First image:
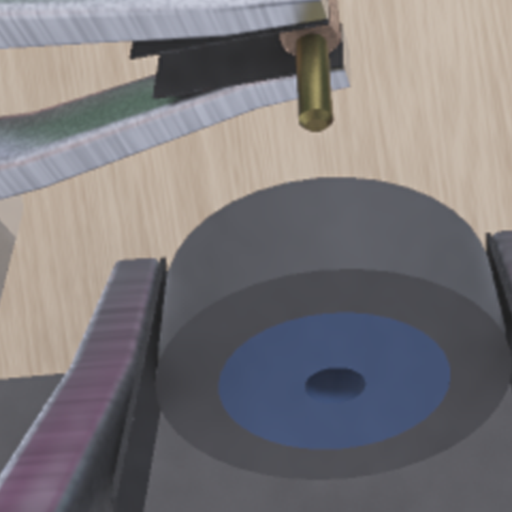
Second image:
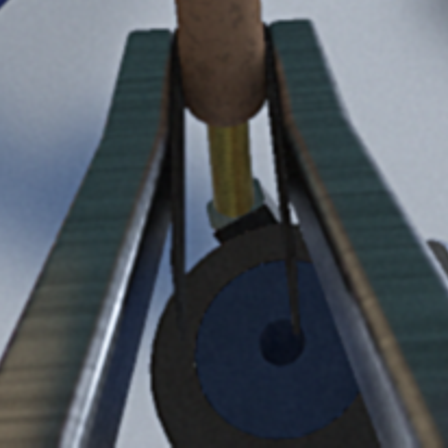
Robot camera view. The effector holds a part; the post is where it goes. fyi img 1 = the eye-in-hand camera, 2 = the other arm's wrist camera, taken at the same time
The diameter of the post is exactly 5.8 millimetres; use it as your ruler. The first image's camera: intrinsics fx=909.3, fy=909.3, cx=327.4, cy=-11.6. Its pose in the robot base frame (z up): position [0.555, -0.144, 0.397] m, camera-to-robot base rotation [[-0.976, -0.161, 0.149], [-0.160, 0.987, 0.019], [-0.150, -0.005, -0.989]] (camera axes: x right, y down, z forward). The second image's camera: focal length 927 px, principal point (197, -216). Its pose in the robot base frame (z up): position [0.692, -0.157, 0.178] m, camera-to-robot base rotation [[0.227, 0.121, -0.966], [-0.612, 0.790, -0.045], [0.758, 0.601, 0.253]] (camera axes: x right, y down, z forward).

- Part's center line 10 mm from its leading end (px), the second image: (293, 380)
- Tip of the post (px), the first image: (316, 125)
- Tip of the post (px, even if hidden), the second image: (234, 205)
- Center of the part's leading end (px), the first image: (328, 287)
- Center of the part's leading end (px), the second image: (281, 341)
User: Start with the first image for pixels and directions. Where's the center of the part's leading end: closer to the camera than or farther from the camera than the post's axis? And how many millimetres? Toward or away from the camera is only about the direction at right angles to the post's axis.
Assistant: Closer, 6 mm
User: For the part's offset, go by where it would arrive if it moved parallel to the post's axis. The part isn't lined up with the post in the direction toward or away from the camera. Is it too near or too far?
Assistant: Too near
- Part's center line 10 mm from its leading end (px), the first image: (333, 353)
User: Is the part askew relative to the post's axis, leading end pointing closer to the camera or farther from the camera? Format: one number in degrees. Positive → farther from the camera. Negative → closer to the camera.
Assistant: +9
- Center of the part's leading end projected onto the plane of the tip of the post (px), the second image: (273, 194)
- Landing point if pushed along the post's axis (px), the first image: (316, 102)
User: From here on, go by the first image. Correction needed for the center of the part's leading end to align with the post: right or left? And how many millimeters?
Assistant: 0 mm
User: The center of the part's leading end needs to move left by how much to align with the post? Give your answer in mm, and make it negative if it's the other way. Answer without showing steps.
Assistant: 0
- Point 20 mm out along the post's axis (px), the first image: (323, 233)
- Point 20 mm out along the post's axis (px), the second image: (241, 302)
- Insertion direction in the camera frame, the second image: [-0.07, -0.91, -0.41]
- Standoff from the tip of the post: 32 mm
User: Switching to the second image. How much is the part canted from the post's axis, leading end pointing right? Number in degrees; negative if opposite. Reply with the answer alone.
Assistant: -9
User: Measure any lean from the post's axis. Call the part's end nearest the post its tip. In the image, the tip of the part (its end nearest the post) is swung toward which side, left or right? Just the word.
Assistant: left
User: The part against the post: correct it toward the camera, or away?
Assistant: toward the camera
